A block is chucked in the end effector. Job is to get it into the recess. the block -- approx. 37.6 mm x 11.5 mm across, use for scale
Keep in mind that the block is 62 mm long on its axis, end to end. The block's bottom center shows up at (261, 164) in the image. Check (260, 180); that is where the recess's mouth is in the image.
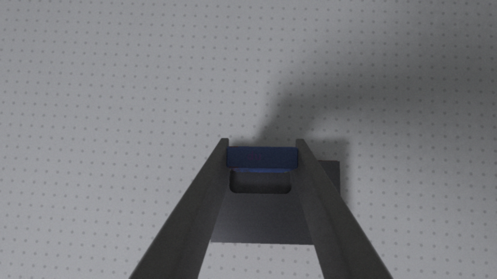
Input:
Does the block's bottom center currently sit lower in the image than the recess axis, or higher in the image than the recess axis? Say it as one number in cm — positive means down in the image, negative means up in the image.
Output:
-1.15

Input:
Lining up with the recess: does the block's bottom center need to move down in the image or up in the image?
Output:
down

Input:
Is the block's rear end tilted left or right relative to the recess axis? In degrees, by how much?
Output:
right, 0.5°

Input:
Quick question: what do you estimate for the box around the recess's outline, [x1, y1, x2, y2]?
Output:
[229, 167, 291, 194]

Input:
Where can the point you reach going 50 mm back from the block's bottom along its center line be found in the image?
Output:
(261, 158)

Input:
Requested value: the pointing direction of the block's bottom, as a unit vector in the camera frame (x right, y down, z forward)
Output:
[0.04, 0.13, 0.99]

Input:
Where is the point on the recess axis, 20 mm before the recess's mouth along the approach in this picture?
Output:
(260, 180)

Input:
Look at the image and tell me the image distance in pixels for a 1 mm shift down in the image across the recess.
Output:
1.4

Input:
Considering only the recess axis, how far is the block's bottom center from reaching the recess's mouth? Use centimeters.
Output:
Can't tell exactly from nearly end-on: probably 0.00 to 1.80 cm. A side view would help.

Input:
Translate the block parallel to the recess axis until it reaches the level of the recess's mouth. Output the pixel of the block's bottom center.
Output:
(261, 164)
